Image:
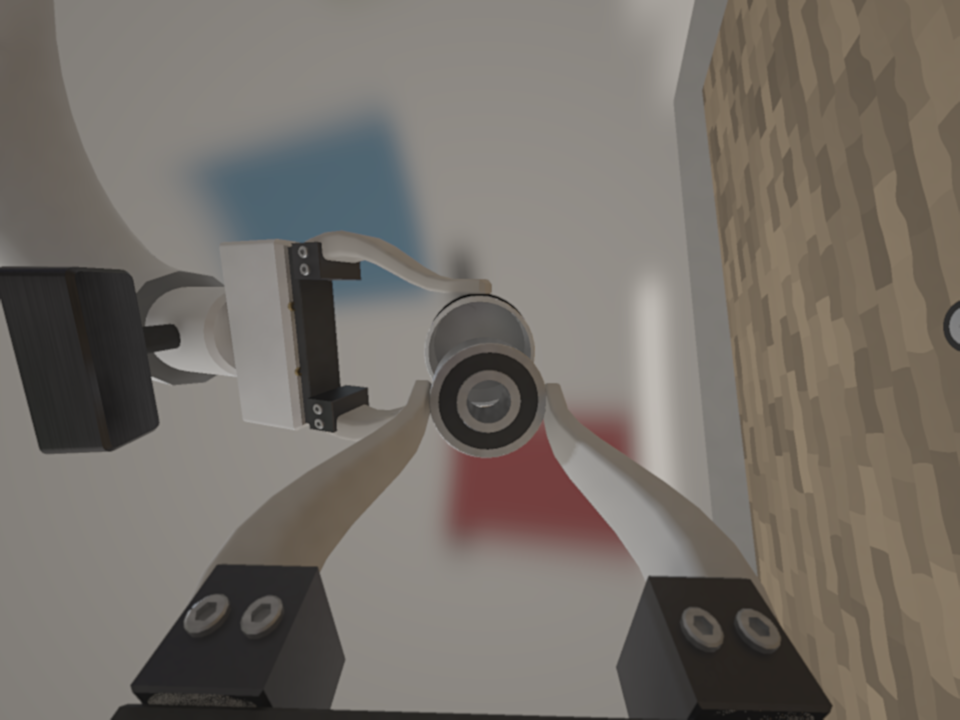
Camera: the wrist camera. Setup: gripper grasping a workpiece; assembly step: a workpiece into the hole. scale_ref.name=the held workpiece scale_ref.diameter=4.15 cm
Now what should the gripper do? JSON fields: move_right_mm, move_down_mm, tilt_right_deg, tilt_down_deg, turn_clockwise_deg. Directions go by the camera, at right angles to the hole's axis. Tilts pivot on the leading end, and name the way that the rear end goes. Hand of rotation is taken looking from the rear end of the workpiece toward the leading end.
{"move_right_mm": -1.6, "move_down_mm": -13.5, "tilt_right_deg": -4, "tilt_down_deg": 2, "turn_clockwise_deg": 0}
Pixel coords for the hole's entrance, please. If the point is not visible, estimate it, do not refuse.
(479, 353)
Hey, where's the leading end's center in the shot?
(483, 388)
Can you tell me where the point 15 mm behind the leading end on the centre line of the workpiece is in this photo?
(487, 397)
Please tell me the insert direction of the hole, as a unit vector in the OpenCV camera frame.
[-0.03, -0.20, 0.98]
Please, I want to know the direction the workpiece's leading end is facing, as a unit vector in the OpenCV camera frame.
[-0.09, -0.16, 0.98]
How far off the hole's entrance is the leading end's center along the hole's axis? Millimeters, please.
Unclear when looking along the axis: about 0 to 7 mm. A side view would help.
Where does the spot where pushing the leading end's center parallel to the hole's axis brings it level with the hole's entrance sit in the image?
(483, 385)
